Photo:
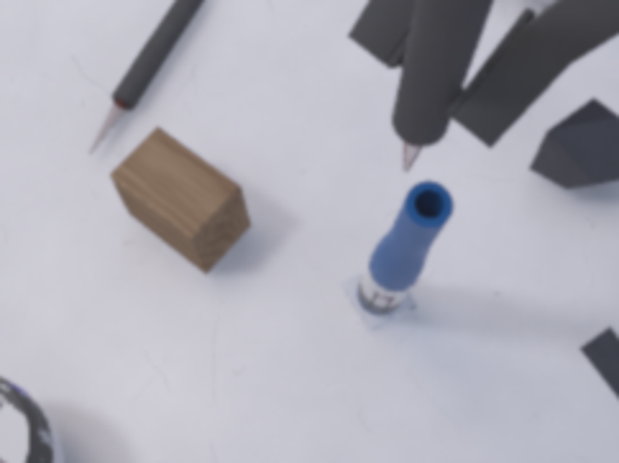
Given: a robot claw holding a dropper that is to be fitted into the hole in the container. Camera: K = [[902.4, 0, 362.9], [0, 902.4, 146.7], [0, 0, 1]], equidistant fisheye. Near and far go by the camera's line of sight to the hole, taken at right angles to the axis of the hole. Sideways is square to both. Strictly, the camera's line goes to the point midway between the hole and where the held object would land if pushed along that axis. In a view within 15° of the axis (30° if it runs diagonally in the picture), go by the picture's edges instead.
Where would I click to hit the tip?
(406, 169)
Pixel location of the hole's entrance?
(429, 204)
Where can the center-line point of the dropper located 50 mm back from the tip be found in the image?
(433, 74)
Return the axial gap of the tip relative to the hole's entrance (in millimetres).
18.2 mm
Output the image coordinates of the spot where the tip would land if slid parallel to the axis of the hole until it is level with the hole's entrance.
(396, 193)
